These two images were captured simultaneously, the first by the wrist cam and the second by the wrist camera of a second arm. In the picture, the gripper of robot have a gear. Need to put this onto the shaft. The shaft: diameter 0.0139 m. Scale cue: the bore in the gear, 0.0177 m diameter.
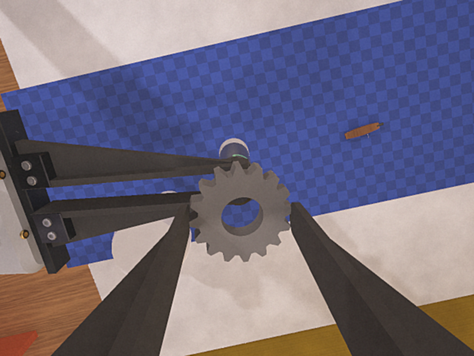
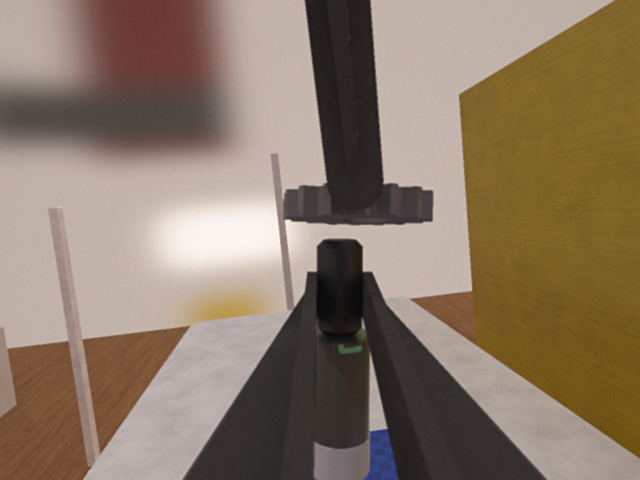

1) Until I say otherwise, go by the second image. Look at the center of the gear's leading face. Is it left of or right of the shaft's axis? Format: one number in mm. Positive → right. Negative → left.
5.1
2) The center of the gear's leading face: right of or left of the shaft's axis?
right
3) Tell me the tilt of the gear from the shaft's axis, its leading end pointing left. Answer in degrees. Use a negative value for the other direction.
1
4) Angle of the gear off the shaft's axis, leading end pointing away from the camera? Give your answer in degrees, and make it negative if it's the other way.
-6
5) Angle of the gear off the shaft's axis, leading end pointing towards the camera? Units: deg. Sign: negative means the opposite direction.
6
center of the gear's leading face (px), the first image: (239, 209)
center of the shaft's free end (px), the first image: (238, 193)
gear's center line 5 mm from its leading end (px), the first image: (241, 214)
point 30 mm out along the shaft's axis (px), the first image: (242, 224)
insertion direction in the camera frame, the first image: [-0.04, -0.33, 0.94]
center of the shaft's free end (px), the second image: (339, 239)
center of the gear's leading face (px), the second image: (357, 220)
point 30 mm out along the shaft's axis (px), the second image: (340, 137)
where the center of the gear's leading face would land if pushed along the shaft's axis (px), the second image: (357, 239)
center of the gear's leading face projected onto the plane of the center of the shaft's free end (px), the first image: (238, 203)
